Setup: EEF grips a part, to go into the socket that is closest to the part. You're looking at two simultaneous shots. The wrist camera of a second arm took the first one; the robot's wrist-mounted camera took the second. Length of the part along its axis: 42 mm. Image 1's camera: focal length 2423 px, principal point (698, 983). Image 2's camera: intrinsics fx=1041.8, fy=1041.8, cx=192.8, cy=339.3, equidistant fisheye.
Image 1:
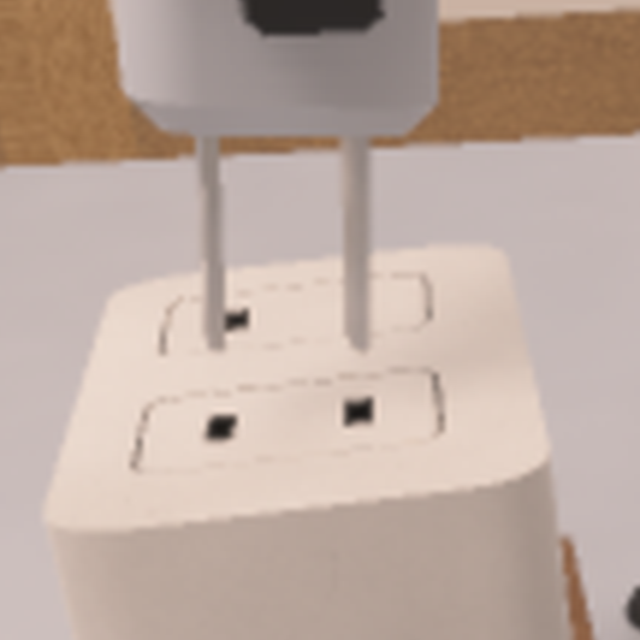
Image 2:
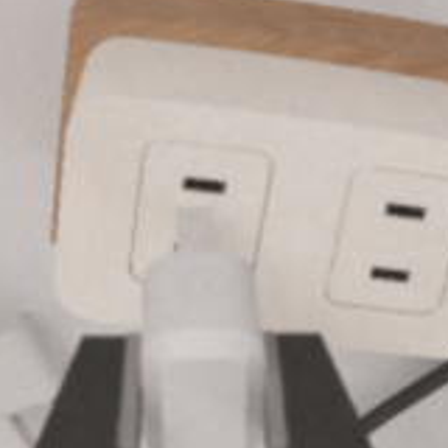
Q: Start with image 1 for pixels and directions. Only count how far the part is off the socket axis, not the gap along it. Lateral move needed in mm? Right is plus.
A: -0.8 mm
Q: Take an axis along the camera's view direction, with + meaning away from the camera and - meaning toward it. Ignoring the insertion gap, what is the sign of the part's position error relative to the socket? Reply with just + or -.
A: -
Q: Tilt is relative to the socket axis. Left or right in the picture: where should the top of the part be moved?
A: Left
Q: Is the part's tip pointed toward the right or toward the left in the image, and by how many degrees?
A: Toward the left, 8°
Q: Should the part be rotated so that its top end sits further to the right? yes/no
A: no
